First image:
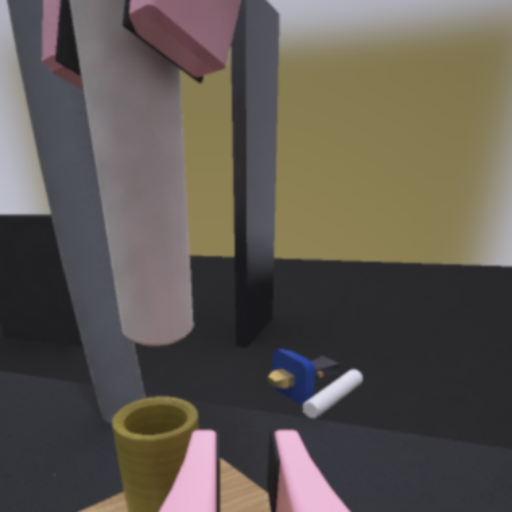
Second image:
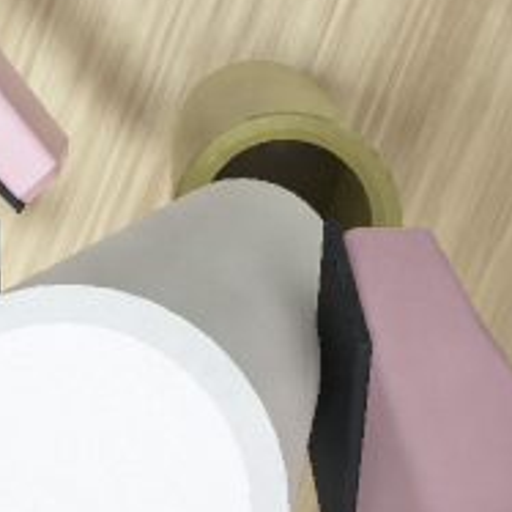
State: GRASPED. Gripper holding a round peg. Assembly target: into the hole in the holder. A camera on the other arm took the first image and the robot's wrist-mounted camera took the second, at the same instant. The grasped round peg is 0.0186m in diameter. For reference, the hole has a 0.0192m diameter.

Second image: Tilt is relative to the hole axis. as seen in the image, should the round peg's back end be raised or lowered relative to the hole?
it should be lowered.

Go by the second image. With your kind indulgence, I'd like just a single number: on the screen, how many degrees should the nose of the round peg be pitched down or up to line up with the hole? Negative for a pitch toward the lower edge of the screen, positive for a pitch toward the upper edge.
+5.2°

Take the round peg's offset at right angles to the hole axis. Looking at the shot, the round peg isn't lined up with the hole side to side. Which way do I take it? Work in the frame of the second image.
Right

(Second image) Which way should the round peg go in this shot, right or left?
It should go right.

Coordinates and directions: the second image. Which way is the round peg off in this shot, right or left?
It's off to the left.

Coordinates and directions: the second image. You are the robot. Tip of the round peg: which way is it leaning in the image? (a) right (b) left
a

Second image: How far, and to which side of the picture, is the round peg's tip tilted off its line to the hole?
6.5° to the right

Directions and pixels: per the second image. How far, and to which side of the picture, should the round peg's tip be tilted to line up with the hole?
6.5° to the left
